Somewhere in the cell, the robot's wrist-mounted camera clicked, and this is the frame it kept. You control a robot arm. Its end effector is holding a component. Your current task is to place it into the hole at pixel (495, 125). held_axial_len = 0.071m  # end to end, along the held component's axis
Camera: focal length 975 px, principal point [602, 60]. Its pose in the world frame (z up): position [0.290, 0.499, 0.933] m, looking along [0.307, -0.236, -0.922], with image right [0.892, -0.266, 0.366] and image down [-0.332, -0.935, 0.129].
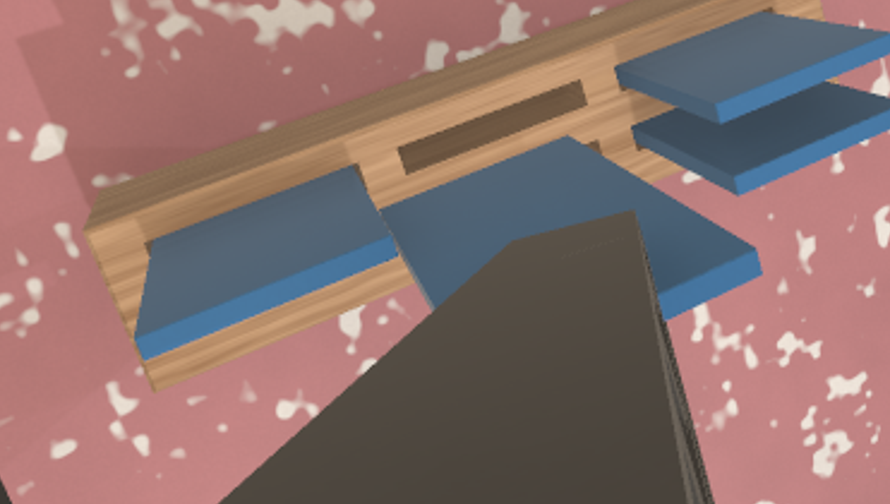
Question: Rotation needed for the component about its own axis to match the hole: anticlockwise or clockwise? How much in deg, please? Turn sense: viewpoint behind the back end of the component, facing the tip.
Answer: 0 degrees

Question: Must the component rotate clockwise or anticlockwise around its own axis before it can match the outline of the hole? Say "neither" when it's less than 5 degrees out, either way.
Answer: neither

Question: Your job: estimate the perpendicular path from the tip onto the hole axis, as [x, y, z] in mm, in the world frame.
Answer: [8.9, 4.5, 0.0]

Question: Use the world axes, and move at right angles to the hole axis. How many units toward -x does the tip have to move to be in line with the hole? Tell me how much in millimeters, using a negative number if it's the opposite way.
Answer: -8.9

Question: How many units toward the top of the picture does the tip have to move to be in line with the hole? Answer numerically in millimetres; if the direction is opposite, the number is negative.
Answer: +6.8

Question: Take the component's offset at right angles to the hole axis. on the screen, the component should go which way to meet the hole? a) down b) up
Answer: b

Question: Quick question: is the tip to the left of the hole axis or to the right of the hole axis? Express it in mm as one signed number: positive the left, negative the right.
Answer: +7.2

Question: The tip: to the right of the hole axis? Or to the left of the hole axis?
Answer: Left
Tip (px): [479, 179]
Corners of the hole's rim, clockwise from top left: [396, 147], [580, 78], [588, 105], [406, 175]
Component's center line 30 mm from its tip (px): [526, 226]
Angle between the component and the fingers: 22 degrees
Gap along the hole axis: 14.5 mm
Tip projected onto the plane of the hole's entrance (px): [460, 162]
